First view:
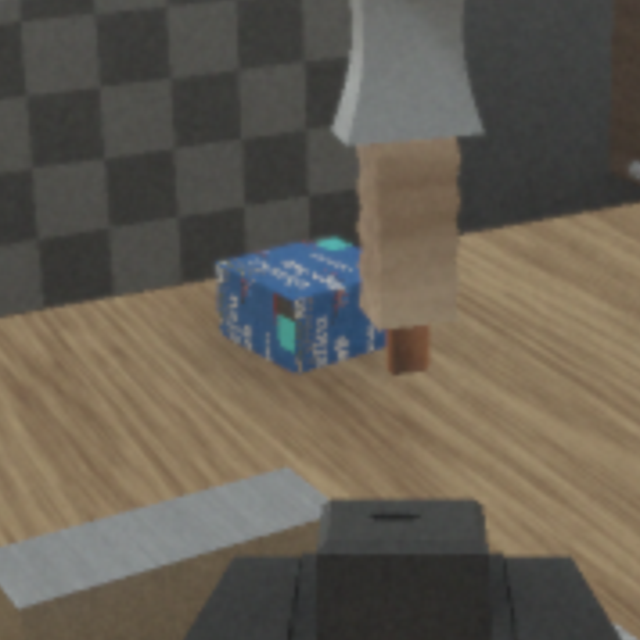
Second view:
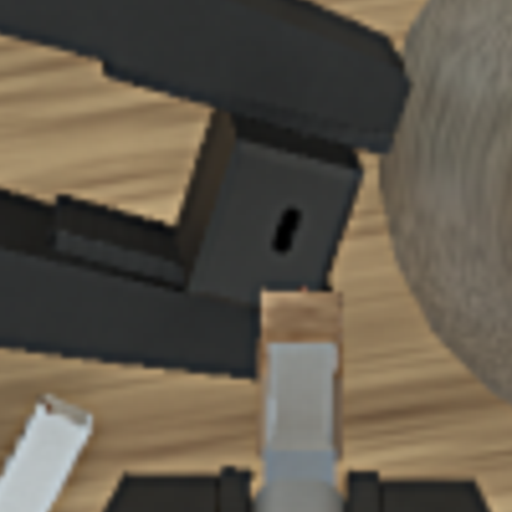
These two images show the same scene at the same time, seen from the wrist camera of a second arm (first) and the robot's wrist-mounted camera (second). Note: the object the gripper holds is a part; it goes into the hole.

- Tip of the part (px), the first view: x=408, y=371
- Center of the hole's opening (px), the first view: x=394, y=516
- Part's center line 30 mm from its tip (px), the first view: x=407, y=25
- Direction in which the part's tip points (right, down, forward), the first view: [0.00, 0.95, 0.30]
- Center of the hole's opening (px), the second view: x=286, y=231
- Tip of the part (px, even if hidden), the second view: x=301, y=308
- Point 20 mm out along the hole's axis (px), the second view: x=315, y=331
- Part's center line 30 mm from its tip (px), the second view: x=299, y=474
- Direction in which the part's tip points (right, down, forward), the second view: [0.04, -0.23, 0.97]
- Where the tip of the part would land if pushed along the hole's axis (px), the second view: x=284, y=244
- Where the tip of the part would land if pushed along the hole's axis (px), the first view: x=408, y=515
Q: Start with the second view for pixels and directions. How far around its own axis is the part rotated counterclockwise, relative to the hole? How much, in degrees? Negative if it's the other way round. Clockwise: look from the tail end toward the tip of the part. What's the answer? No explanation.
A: +17
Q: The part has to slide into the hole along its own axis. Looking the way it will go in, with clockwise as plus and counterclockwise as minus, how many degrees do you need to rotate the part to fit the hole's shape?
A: +17°
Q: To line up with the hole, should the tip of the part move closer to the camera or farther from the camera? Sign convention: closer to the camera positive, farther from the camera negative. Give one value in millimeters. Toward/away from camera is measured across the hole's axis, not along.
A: +1
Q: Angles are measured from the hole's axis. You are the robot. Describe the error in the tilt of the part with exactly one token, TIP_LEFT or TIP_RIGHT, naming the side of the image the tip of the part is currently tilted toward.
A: TIP_RIGHT
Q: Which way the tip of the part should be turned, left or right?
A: It should be turned to the left.
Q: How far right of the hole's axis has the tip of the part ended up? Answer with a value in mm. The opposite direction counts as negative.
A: 0
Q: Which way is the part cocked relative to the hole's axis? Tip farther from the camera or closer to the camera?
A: Farther
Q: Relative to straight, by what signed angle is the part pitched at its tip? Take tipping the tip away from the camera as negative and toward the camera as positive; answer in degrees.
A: -4°
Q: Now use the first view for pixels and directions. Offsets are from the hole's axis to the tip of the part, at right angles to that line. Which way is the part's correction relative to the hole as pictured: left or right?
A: Left
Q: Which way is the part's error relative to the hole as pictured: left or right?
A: Right
